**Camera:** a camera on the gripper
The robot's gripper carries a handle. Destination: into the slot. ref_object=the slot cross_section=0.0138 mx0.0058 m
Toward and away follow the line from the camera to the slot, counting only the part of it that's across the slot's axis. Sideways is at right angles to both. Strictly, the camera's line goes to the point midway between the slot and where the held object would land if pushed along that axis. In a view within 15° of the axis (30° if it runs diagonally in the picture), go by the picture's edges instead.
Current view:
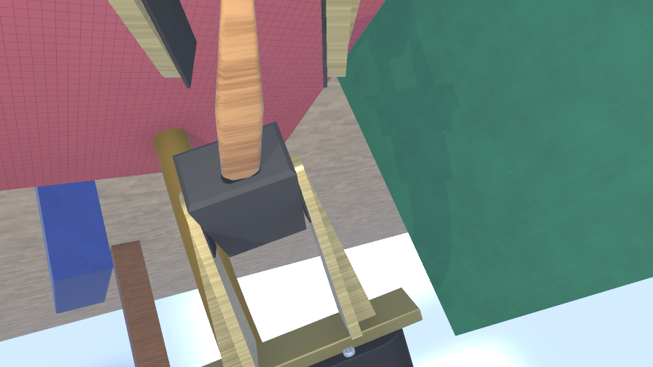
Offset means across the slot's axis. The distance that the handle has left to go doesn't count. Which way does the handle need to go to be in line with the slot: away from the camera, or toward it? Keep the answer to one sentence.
It needs to go away from the camera.
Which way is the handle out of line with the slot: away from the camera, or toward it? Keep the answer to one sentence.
It is out of line toward the camera.
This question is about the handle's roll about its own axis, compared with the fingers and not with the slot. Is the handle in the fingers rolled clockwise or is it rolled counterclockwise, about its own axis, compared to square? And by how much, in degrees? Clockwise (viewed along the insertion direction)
Counterclockwise, 18°
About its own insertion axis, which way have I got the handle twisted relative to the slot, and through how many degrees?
Clockwise, through 3 degrees.
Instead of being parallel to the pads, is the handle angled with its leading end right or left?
Left
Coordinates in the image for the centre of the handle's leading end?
x=240, y=175
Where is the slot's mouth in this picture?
x=241, y=171
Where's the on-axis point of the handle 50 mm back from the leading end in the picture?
x=239, y=77
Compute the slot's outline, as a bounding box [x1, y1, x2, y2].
[220, 160, 260, 183]
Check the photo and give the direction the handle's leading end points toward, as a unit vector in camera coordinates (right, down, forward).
[-0.16, 0.42, 0.89]
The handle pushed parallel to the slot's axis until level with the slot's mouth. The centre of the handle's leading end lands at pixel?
x=243, y=180
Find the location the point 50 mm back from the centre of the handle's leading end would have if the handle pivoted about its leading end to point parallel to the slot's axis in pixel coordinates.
x=198, y=84
